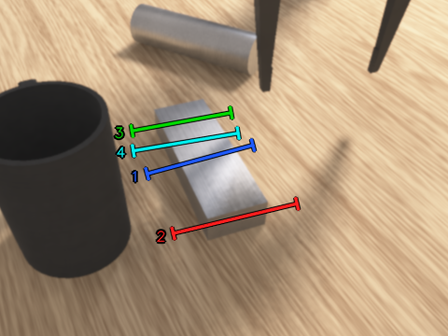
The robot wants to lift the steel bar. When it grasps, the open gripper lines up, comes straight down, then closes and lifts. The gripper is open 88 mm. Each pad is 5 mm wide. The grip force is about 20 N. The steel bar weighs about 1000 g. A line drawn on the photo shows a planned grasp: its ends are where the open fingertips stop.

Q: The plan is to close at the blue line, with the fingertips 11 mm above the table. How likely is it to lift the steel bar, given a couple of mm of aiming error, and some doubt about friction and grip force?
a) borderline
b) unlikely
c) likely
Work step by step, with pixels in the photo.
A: Open fingertips: (147, 173) and (252, 145)
Way in: clear.
The fingers overlap it by 11 mm from their tips.
Width at the pads: 43 mm
Once gripped, the pads press on it head-on.
Weight: about 1000 g
Center of mass: (205, 162), 5 mm horizontally from the middle of where it's gripped
The pads can hold that.
Answer: c
